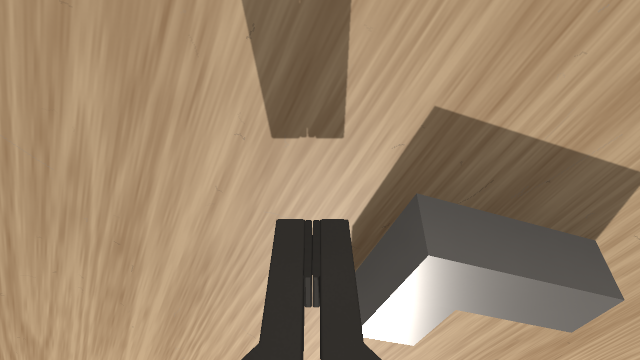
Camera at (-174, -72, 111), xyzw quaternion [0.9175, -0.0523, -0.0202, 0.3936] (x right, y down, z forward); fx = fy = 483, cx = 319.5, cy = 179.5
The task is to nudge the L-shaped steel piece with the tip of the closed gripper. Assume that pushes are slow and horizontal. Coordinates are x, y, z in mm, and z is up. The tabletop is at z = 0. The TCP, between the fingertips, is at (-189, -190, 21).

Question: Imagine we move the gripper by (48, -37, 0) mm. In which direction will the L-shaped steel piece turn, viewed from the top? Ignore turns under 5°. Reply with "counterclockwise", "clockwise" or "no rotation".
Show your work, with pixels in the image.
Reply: The push goes from (312, 236) to (459, 289).
In the image, it goes mostly right.
The center of mass is at (468, 274). Projected to the push's height, it's at (473, 294).
The push's line passes through the center of mass.
Pushing right, through the center of mass, slides it with almost no turn.
Answer: no rotation

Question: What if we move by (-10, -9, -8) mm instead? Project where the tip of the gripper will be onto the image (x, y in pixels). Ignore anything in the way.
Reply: (286, 235)
